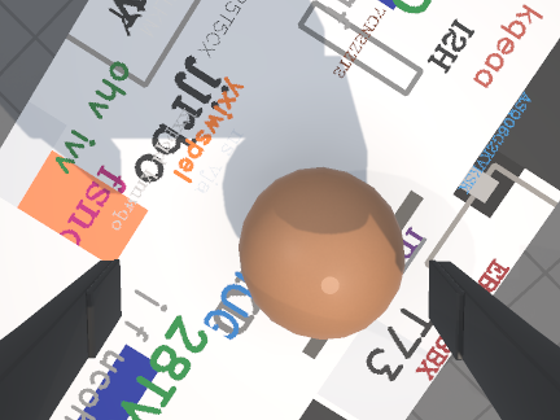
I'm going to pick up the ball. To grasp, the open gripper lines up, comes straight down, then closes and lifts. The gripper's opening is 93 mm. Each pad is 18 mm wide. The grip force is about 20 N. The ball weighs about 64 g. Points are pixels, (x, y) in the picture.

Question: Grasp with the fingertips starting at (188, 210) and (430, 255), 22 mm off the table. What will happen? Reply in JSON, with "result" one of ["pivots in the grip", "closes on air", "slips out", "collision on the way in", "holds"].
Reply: {"result": "holds"}
